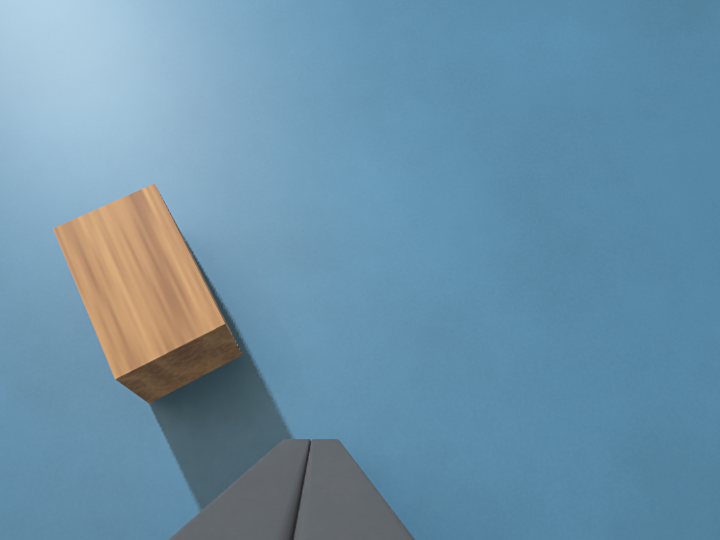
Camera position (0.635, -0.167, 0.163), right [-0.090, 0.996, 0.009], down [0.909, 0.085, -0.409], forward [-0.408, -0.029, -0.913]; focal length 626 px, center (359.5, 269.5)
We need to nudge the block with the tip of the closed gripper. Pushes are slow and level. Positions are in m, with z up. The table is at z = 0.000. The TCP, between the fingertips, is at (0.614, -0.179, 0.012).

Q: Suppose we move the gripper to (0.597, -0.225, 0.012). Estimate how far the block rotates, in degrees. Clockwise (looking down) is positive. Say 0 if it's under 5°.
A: 25

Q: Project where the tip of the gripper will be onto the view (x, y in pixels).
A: (133, 358)

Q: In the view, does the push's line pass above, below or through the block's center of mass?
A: Below it
